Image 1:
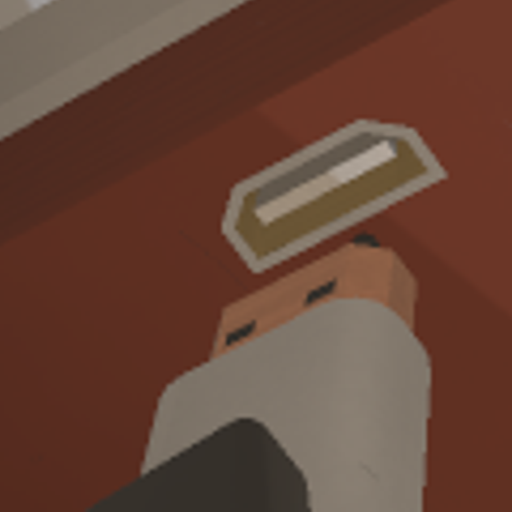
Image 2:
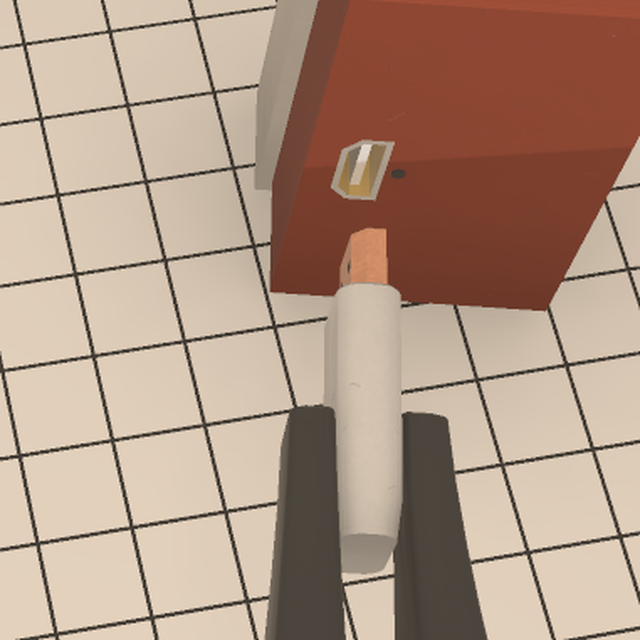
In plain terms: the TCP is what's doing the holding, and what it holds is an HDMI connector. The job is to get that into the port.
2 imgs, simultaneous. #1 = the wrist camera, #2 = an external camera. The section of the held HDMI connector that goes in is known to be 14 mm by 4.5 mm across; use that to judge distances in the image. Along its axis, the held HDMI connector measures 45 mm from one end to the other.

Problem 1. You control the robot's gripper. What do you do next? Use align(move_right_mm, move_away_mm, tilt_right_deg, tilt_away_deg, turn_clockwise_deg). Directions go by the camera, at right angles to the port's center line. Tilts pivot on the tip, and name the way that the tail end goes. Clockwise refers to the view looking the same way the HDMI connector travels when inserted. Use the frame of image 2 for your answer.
align(-0.2, 0.0, 0, 0, 0)
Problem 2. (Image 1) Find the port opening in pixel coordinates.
(323, 189)
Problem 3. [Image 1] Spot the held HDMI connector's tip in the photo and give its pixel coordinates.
(306, 299)
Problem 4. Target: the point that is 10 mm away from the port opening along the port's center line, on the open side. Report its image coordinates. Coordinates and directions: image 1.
(309, 271)
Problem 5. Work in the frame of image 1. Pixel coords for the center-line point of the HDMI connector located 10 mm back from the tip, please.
(291, 397)
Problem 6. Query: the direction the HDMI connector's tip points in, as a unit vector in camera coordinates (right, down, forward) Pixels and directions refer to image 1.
[0.13, -0.36, 0.92]
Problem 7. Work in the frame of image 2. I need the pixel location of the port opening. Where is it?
(360, 170)
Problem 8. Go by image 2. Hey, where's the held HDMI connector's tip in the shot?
(361, 251)
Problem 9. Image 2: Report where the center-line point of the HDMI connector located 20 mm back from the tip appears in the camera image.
(361, 382)
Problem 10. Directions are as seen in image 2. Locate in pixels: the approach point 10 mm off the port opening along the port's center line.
(360, 232)
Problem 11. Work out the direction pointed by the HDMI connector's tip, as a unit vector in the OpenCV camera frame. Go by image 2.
[0.06, -0.91, 0.41]
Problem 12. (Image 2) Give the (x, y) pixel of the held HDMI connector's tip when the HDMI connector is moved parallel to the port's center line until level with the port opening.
(361, 170)
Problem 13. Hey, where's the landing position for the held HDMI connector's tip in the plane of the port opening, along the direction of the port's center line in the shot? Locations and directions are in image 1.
(324, 191)
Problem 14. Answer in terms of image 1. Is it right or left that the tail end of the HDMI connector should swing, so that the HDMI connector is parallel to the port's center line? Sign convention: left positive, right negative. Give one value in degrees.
0
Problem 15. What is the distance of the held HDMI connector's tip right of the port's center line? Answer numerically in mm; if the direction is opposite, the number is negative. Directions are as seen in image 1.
0
